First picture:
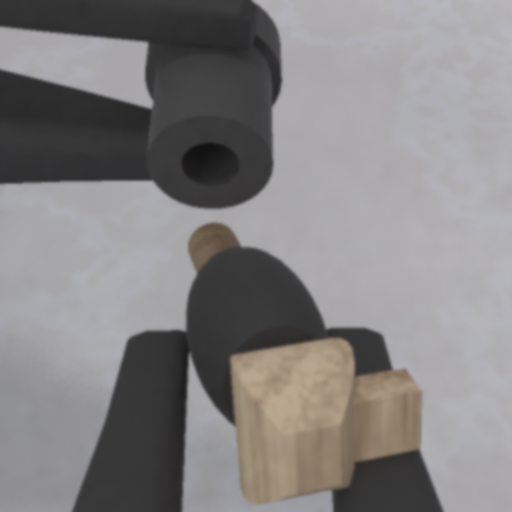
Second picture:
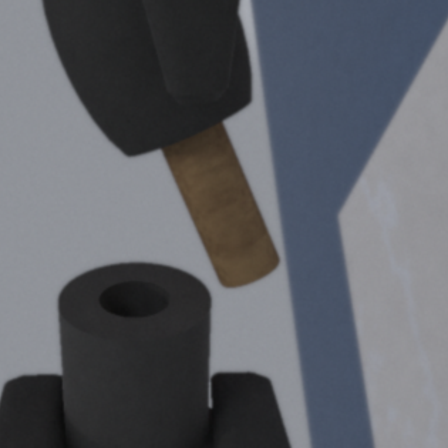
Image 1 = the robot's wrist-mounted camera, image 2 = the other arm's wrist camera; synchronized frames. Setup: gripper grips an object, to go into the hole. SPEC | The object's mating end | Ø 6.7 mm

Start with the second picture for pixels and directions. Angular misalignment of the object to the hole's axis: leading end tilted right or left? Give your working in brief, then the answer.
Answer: Leading end at x=250, y=273
20 mm back along its center line: x=172, y=91
If it were straight, that would be at x=260, y=83
The difference has a component of 86.7 px left
At about 10.61 px/mm, that's 86.7 / 10.61 = 8.2 mm
Its back end leans asin(8.2 / 20) = 24° that way, so its leading end points right
=> right
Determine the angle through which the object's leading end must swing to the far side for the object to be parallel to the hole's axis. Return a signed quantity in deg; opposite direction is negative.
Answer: 11
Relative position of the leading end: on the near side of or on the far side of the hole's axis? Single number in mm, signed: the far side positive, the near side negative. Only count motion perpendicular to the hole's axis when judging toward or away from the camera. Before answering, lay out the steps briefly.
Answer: The second picture: leading end at x=250, y=273, hole at x=134, y=298
The first picture: leading end at x=212, y=244, hole at x=210, y=164
Let g be the gap along the axis, d the offset away from the second picture's camera, and s the offset to the right in the second picture
s ≈ 11.9 mm
In the second picture it looks 2.4 mm out along the axis: 0.86 g + 0.51 d - 0.04 s = 2.4
In the first picture it looks 0.6 mm across the axis (right is positive): 1.0 d - 0.05 s = 0.6
Solving: g = 2.6 mm, d = 1.2 mm
=> 1.2
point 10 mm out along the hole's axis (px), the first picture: x=208, y=221
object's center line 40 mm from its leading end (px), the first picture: x=288, y=407
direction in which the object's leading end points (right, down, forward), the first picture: [-0.27, -0.39, 0.88]
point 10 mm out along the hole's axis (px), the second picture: x=133, y=210
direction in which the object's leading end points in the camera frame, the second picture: [0.40, 0.87, 0.28]
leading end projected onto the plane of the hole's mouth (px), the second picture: x=249, y=295
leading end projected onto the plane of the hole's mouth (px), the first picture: x=212, y=230
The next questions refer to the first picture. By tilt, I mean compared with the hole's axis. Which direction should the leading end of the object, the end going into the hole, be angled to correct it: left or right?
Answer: right
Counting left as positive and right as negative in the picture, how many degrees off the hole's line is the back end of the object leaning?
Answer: -11°
